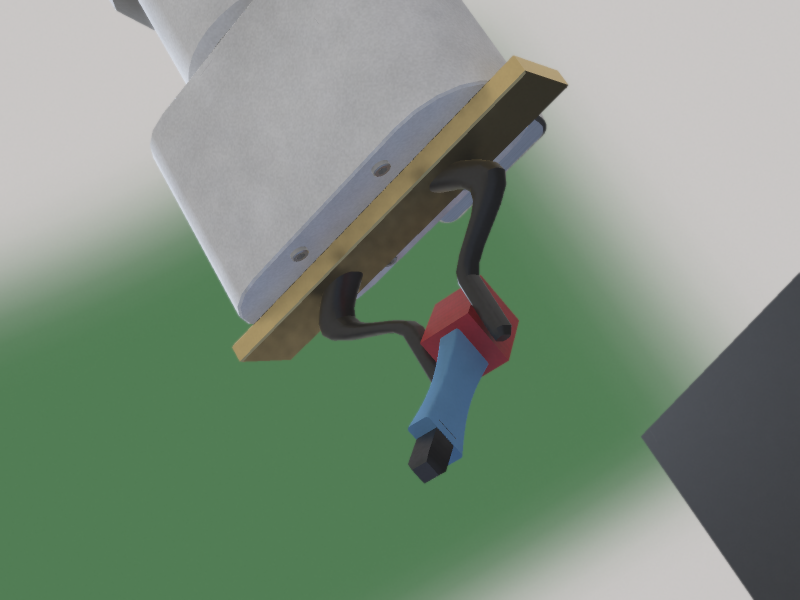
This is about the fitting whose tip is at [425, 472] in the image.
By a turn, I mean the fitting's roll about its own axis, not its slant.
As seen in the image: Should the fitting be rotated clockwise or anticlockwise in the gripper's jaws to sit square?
anticlockwise
